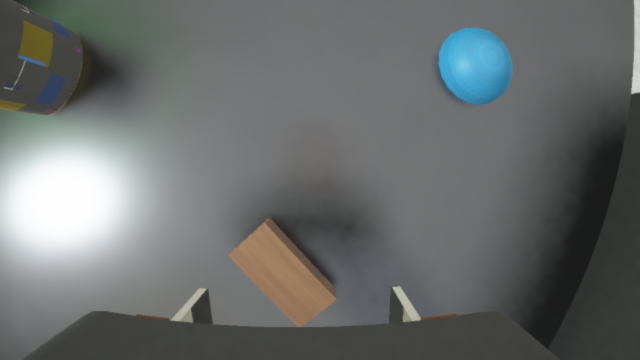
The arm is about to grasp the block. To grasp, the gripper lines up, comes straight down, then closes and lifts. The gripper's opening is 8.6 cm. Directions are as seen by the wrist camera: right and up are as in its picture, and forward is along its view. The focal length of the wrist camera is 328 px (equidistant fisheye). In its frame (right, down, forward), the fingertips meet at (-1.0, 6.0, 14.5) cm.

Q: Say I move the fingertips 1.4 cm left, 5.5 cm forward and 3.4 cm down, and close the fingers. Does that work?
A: No

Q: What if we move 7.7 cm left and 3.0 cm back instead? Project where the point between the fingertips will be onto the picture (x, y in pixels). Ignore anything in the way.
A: (119, 318)

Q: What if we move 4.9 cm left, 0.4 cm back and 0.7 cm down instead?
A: (197, 319)
